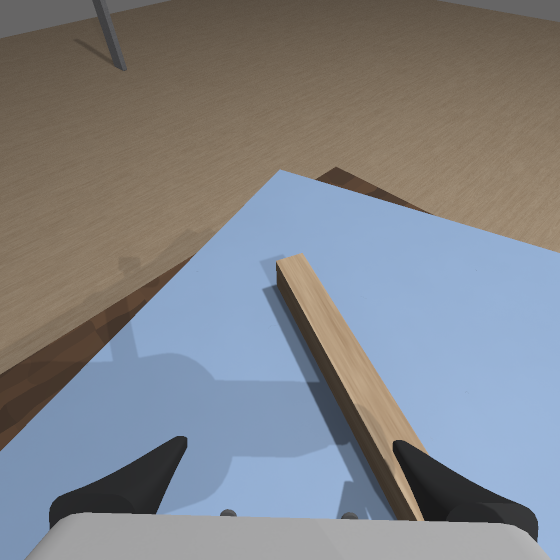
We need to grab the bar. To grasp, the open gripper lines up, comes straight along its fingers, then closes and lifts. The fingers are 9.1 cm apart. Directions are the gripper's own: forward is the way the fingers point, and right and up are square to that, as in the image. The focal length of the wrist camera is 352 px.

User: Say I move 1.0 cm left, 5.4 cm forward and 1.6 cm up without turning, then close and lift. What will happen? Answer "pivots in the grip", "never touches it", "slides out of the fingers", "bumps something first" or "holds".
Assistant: bumps something first
